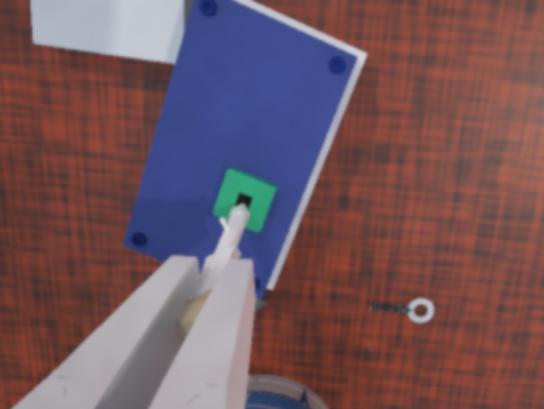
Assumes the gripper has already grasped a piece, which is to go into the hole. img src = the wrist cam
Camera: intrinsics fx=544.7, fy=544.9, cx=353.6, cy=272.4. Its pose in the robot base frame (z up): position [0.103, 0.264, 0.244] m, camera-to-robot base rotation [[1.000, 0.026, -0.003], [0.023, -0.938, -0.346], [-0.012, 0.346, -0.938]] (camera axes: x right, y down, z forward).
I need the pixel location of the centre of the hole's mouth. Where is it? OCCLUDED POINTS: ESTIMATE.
[243, 201]
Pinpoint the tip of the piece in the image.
[241, 209]
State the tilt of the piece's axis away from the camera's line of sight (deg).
25
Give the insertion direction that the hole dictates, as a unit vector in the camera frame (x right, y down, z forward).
[0.01, -0.35, 0.94]
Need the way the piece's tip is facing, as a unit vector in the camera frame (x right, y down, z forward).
[-0.02, -0.49, 0.87]
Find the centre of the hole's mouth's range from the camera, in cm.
21.4 cm
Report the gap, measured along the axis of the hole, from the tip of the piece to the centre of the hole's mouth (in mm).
1.0
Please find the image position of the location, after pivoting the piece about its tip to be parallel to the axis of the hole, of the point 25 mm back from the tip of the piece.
[226, 227]
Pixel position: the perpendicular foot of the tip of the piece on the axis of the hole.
[243, 201]
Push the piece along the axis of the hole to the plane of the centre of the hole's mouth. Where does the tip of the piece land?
[242, 209]
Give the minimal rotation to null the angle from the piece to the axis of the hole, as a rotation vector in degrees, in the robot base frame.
[-9, -2, 0]
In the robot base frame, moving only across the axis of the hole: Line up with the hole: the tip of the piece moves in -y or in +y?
+y
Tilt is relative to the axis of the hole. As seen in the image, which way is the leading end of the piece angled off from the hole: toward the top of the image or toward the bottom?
top
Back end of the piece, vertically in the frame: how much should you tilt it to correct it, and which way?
9°, up
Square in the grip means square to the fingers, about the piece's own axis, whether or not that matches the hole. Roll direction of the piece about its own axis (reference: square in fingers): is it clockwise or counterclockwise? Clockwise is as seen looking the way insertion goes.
counterclockwise
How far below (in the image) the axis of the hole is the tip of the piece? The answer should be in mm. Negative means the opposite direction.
+3.1
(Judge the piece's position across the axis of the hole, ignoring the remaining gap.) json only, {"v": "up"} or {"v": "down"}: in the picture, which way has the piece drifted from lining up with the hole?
{"v": "down"}
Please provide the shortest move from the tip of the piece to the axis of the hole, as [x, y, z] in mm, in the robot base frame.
[0.7, 3.1, 0.0]
